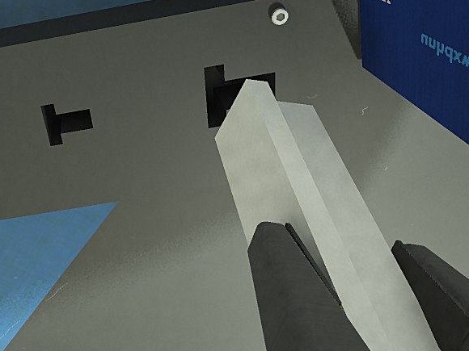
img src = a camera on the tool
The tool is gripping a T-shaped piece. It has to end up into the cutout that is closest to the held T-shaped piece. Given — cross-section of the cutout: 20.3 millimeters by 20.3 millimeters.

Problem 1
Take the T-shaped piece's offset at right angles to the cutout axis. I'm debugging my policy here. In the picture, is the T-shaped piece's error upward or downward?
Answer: Upward
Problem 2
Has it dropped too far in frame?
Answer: No
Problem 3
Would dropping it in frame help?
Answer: Yes
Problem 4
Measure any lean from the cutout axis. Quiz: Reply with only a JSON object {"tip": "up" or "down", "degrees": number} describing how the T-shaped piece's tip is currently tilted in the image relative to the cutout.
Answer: {"tip": "up", "degrees": 16}
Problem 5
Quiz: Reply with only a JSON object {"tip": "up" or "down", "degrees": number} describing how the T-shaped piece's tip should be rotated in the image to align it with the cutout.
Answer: {"tip": "down", "degrees": 16}
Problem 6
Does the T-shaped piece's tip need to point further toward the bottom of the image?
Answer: Yes
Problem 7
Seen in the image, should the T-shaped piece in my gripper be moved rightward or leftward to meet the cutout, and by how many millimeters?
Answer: Rightward, 1.2 mm
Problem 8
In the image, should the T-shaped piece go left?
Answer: No
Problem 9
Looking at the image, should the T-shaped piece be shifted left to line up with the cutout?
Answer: No
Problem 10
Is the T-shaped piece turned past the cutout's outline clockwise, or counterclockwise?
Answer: clockwise
